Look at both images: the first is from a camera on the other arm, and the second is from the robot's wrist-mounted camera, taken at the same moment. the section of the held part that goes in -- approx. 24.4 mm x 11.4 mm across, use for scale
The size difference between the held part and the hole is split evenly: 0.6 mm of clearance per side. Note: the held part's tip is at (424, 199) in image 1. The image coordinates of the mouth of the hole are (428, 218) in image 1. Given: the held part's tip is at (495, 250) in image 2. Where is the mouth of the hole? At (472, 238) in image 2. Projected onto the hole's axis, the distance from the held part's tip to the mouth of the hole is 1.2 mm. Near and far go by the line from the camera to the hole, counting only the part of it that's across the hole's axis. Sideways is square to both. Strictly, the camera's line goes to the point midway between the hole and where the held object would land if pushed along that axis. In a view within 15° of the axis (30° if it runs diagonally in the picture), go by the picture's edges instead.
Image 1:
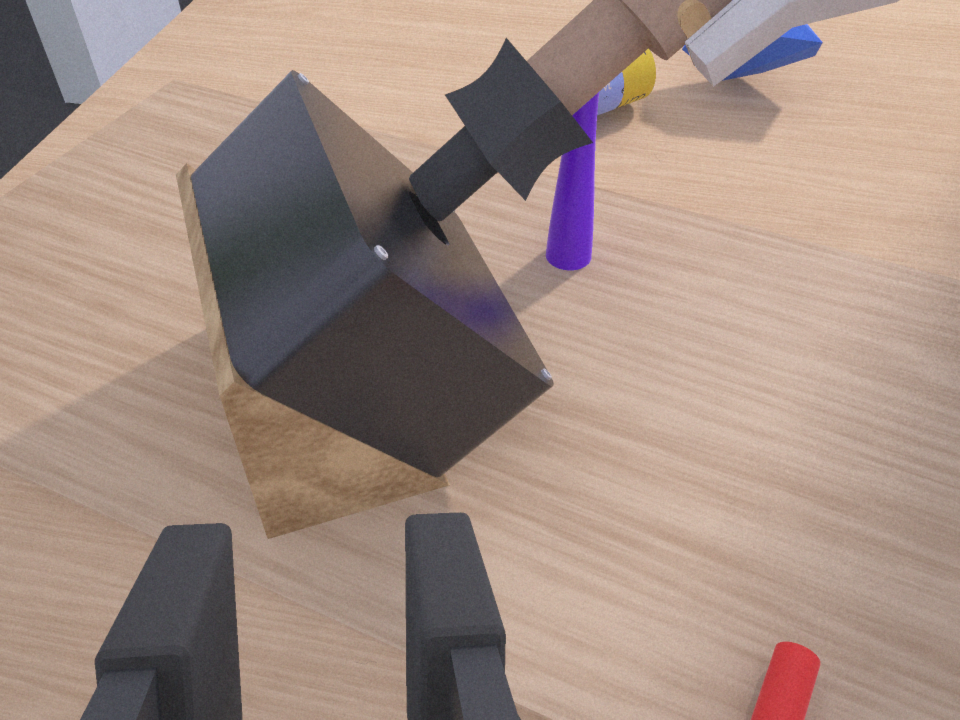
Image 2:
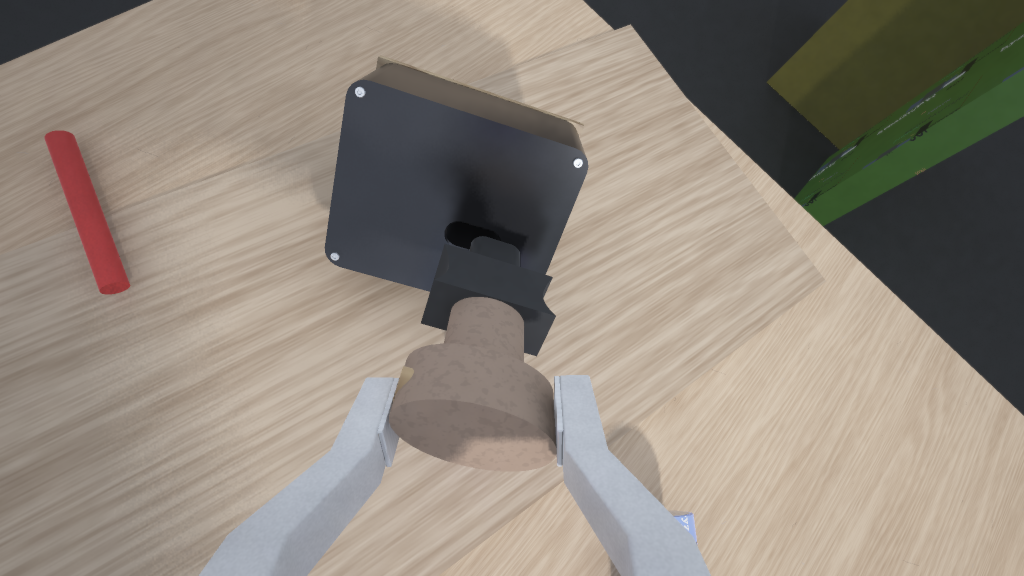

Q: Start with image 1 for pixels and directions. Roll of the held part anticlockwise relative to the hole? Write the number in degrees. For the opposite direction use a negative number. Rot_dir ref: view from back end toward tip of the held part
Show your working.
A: Across its tip, its midline runs from (414, 190) to (433, 208)
Matched to the hole, that would run from (414, 190) to (433, 207)
So it's rolled about 1° clockwise
Answer: -1
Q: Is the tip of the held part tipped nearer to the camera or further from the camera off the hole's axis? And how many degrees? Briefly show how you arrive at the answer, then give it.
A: If it were straight, the held part would be seen about 80° from end-on
It's seen about 80° from end-on
Its back end leans 80 - 80 = 0°
Answer: 0°
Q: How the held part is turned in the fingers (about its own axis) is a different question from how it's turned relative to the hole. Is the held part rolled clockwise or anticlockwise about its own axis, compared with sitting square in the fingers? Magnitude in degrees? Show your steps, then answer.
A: Across its tip, its midline runs from (414, 190) to (433, 208)
Square in the fingers, that would run from (416, 194) to (431, 204)
So it's rolled about 21° clockwise
Answer: 21° clockwise
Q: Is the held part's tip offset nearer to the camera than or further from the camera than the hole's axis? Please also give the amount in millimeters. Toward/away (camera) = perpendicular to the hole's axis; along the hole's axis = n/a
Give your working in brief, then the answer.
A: Image 1: tip at (424, 199), hole at (428, 218)
Image 2: tip at (495, 250), hole at (472, 238)
Let g be the gap along the axis, d the offset away from image 1's camera, and s the offset downward in image 1
s ≈ -5.7 mm
In image 1 it looks 3.1 mm out along the axis: 0.98 g + 0.19 d = 3.1
In image 2 it looks 11.6 mm across the axis (right is positive): 0.74 d - 0.68 s = 11.6
Solving: g = 1.1 mm, d = 10.4 mm
Answer: 10.4 mm further
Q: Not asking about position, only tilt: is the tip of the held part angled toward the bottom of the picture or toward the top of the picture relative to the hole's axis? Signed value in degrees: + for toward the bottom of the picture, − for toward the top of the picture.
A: -1
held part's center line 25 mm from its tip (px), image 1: (478, 151)
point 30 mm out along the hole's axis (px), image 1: (495, 157)
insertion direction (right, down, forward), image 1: [-0.74, 0.62, 0.26]
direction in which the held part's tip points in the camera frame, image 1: [-0.75, 0.61, 0.24]
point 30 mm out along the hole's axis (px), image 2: (466, 269)
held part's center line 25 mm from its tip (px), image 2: (492, 277)
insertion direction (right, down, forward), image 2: [0.02, -0.52, 0.86]
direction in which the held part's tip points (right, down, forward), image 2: [0.03, -0.53, 0.84]
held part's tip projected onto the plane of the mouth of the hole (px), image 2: (495, 249)
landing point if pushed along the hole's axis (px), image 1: (421, 201)
